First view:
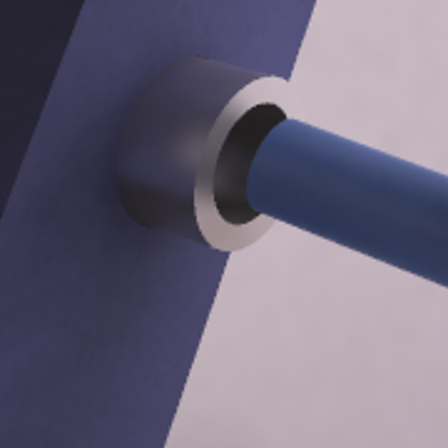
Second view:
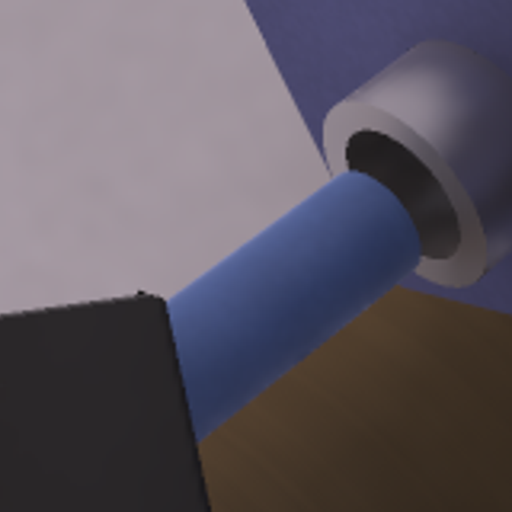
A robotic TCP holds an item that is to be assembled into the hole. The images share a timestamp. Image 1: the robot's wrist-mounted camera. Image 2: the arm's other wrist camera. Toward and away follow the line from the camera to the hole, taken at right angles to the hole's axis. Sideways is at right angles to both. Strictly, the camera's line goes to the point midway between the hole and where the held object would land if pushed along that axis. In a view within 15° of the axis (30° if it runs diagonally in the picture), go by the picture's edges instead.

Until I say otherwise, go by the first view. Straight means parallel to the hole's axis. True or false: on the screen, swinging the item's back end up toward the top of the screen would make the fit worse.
False
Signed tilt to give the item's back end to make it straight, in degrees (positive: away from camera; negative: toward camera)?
-3°
